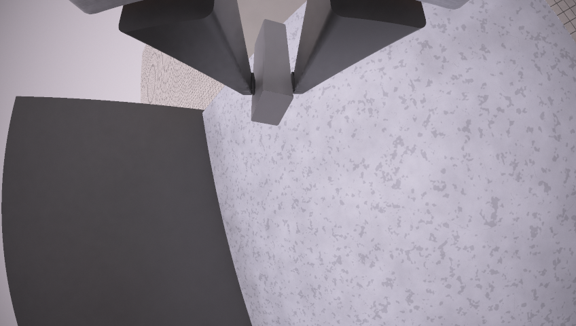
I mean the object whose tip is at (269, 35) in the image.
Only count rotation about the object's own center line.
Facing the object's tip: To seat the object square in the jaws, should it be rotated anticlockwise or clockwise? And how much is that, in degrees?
clockwise, 19°

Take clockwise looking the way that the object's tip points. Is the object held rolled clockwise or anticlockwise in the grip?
clockwise
